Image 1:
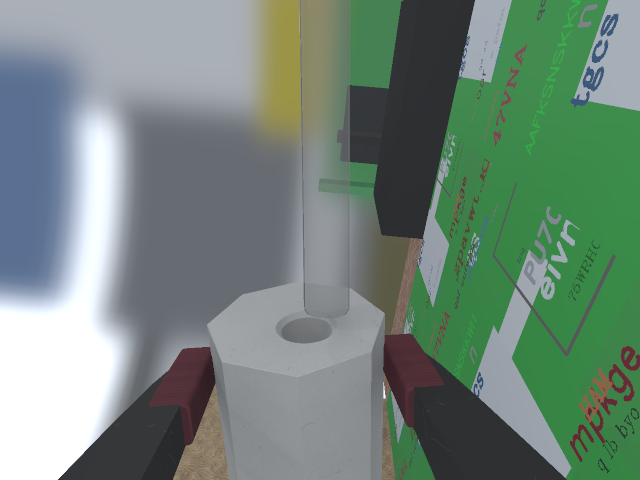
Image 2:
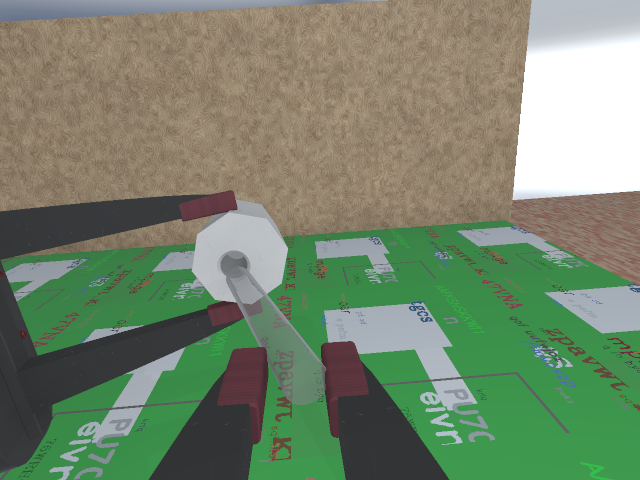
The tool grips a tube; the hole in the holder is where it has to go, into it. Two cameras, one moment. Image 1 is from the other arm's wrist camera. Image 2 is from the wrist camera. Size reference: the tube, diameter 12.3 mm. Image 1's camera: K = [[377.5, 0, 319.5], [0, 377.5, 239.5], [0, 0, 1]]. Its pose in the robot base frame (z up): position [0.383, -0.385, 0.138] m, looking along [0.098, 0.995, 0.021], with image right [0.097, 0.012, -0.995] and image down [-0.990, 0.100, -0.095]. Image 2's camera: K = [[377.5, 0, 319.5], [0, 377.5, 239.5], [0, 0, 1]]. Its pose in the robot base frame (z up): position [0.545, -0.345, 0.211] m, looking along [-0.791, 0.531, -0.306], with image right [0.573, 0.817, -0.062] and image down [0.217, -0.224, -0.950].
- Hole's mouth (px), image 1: (306, 325)
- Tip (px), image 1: (326, 311)
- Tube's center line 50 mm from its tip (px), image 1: (325, 120)
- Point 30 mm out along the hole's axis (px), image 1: (300, 218)
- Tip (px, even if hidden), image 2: (238, 278)
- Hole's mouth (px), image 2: (233, 266)
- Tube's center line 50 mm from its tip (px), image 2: (259, 311)
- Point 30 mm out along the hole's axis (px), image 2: (231, 282)
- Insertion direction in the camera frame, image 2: [-0.18, -0.17, 0.97]
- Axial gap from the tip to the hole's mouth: 3.4 mm
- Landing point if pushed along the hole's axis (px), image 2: (238, 276)
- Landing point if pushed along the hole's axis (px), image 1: (327, 322)
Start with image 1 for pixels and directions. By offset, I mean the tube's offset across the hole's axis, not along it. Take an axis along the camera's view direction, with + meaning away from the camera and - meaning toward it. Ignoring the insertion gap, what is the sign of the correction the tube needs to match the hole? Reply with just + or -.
-
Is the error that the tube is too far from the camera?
Yes
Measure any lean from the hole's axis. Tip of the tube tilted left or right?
Left
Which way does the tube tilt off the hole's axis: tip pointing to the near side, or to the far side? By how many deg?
Near side, 10.9°
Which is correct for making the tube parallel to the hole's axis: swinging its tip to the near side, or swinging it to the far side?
Far side
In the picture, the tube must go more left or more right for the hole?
More left
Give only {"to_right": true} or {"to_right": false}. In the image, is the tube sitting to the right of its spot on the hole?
{"to_right": true}
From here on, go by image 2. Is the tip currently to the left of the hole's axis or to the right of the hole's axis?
Right
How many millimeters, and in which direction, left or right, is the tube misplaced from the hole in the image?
2.0 mm, right
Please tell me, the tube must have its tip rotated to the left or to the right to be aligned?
To the right.
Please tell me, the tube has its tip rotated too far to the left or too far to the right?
Too far to the left.
